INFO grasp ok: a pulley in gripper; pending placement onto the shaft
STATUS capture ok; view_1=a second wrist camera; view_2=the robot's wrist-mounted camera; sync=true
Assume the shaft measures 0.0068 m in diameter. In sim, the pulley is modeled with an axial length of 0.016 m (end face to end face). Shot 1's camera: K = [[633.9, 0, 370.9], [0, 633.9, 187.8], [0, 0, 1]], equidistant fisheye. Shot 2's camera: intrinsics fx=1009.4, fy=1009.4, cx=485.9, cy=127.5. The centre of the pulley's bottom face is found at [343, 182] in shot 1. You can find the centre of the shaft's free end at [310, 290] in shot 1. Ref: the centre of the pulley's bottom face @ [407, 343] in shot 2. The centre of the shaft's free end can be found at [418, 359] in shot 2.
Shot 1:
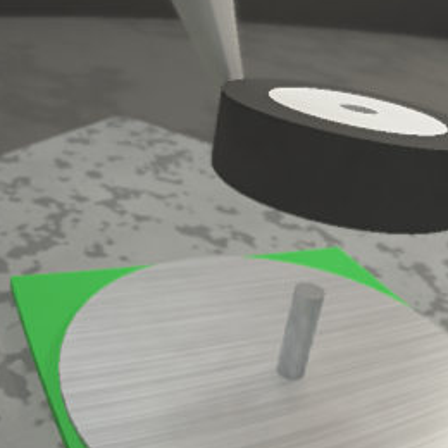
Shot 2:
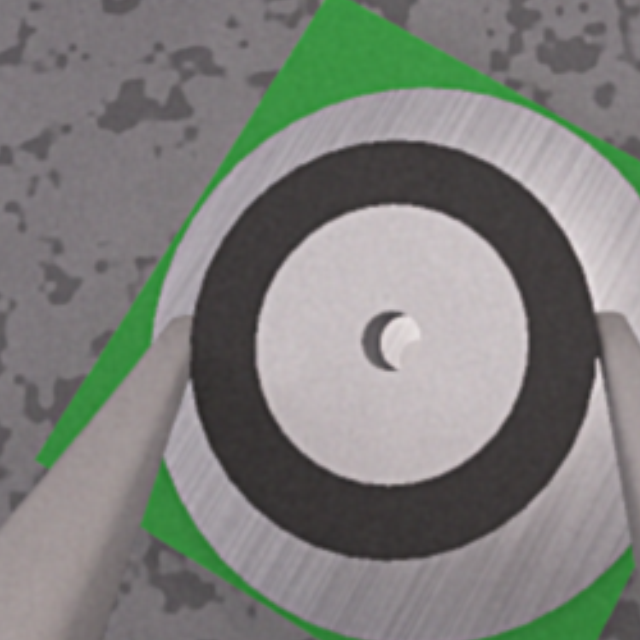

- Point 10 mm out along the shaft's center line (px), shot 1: [320, 250]
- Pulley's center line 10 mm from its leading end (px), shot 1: [353, 135]
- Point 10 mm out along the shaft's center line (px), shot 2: [414, 361]
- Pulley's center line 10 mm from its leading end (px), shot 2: [397, 341]
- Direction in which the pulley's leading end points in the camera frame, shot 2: [0.07, 0.23, 0.97]
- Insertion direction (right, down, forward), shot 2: [0.00, 0.19, 0.98]
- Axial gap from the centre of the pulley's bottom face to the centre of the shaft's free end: 25 mm
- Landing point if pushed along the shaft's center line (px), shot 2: [419, 340]
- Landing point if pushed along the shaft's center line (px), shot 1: [316, 285]
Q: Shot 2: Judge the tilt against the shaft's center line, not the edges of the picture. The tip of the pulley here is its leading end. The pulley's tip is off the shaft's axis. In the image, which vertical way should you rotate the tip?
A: Up
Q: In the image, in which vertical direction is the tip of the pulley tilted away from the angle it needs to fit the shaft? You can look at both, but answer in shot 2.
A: Down
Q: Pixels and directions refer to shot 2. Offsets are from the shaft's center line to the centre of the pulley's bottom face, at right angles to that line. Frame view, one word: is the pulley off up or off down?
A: up
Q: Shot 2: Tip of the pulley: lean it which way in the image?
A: Left
